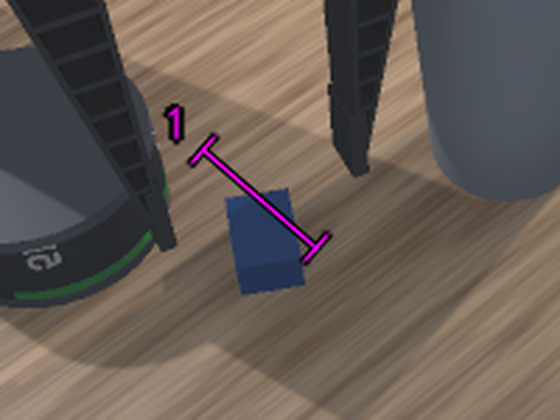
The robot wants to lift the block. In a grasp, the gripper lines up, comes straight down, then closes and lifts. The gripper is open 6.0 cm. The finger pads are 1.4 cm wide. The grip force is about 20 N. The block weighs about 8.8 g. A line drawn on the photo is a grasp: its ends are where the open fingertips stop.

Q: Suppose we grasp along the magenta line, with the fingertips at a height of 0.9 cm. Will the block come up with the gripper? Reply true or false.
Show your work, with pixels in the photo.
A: Open fingertips: (203, 150) and (316, 248)
Way in: a finger hits the block at (297, 250).
Answer: false
